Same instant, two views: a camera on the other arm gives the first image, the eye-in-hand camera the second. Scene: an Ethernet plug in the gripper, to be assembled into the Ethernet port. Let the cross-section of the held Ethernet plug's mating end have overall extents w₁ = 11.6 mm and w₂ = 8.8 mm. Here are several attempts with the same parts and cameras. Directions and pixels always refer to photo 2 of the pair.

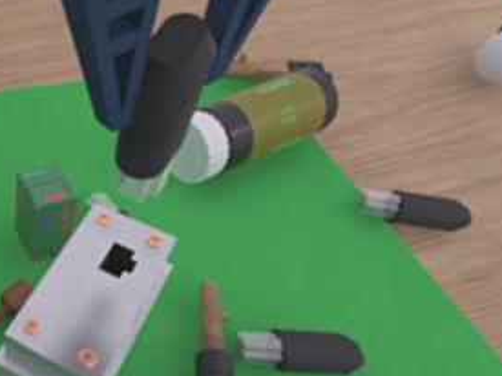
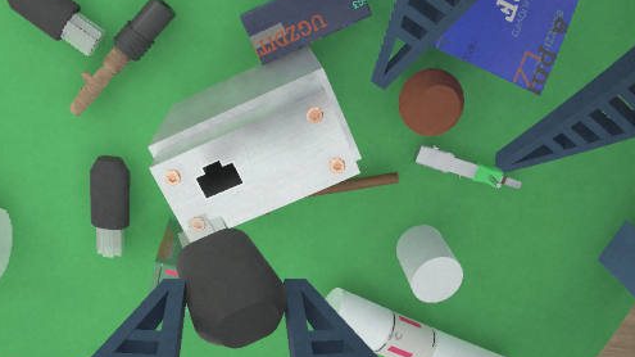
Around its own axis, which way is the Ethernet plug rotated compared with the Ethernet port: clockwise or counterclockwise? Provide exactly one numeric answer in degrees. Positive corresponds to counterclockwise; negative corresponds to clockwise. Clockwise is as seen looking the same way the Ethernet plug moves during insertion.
-5
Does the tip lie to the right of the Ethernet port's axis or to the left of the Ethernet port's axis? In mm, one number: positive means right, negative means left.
-1
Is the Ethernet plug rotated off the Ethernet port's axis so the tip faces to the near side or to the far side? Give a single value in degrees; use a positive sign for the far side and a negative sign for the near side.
11
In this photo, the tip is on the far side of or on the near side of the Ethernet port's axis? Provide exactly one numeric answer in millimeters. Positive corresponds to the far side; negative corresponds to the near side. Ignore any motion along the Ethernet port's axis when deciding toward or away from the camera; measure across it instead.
3
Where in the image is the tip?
[203, 235]
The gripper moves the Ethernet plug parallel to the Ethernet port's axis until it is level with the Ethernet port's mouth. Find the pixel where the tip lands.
[213, 187]

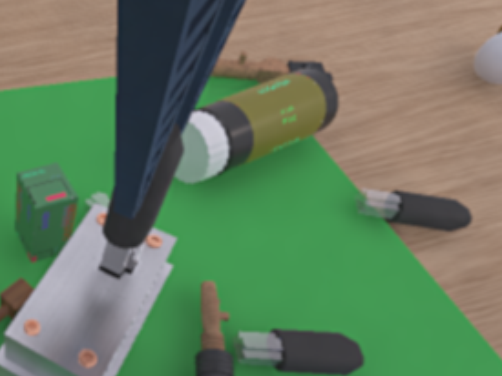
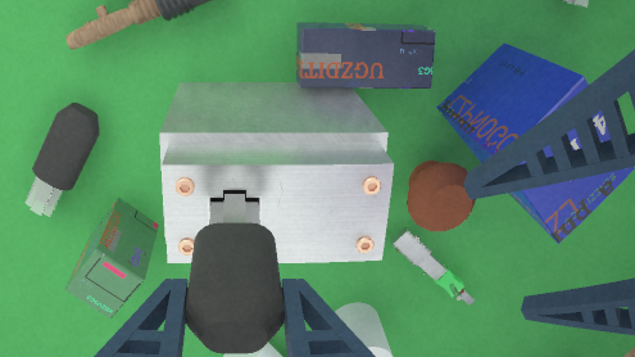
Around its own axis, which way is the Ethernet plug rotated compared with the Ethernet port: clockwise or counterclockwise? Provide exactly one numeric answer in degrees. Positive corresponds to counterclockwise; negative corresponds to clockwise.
0
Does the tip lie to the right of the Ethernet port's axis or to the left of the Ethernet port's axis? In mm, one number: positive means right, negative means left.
0
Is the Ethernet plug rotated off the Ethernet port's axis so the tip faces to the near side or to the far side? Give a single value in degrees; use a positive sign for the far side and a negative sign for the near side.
0
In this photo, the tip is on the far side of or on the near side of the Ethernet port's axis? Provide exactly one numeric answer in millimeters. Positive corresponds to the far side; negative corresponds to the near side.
0
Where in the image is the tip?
[234, 213]
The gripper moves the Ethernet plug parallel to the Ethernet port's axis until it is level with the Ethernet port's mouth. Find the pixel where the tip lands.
[234, 210]

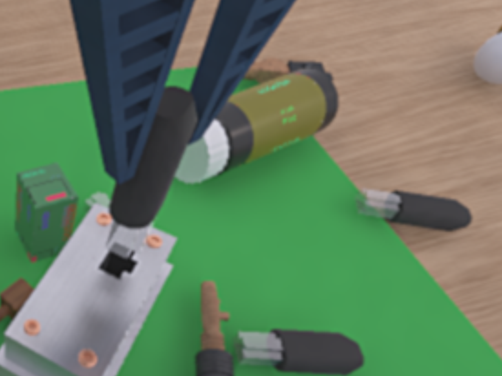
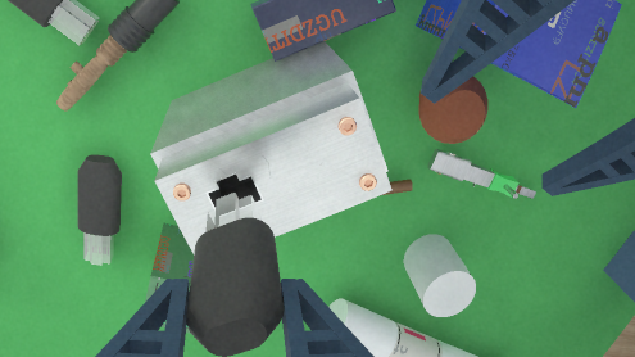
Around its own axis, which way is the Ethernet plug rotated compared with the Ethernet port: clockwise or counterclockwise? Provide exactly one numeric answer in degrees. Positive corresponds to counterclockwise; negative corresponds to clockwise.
0
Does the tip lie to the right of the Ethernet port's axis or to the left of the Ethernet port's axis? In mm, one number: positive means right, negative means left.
0
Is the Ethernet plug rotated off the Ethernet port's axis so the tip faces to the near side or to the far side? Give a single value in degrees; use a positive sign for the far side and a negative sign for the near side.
0
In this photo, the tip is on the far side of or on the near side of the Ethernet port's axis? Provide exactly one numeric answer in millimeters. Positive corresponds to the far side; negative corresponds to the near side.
0
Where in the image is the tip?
[234, 213]
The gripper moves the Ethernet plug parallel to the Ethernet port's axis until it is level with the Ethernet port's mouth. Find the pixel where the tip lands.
[234, 196]

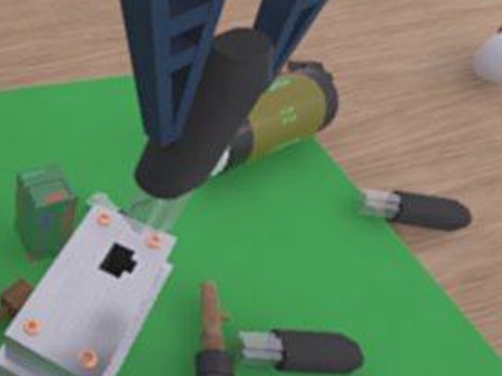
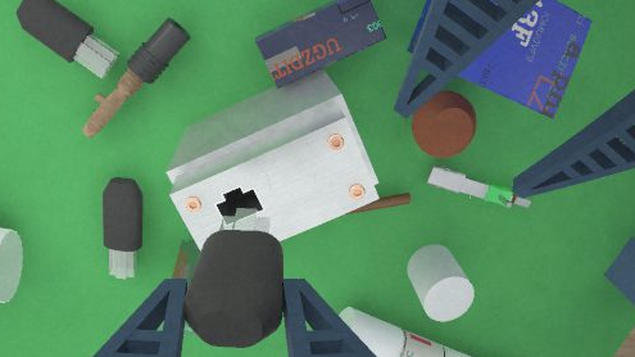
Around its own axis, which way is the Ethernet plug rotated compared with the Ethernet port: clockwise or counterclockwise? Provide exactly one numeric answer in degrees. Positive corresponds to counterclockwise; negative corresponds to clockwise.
-26
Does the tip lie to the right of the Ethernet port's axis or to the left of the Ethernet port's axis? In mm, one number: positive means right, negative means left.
2
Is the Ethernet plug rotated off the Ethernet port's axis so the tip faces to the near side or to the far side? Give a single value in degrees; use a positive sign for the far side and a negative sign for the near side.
4
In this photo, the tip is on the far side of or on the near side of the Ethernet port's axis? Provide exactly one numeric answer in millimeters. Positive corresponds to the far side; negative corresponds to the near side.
-6
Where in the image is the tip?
[246, 228]
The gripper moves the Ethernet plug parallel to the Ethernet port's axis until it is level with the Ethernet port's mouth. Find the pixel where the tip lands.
[248, 187]

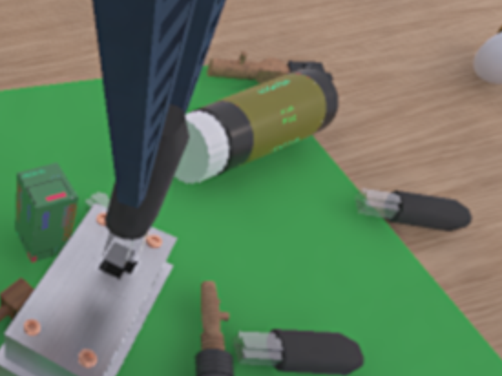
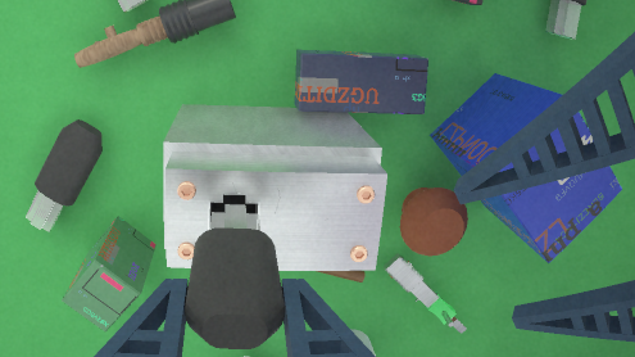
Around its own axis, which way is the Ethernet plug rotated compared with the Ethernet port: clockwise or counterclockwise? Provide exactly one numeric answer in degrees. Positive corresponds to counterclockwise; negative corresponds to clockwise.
-1
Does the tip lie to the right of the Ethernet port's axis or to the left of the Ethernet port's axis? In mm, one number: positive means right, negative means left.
0
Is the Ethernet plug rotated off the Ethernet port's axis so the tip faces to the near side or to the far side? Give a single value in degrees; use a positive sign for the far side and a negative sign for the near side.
0
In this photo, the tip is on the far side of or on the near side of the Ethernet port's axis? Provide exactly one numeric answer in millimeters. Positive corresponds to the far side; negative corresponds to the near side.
0
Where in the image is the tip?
[234, 224]
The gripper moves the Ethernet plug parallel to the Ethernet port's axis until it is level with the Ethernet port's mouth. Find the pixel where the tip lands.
[234, 216]
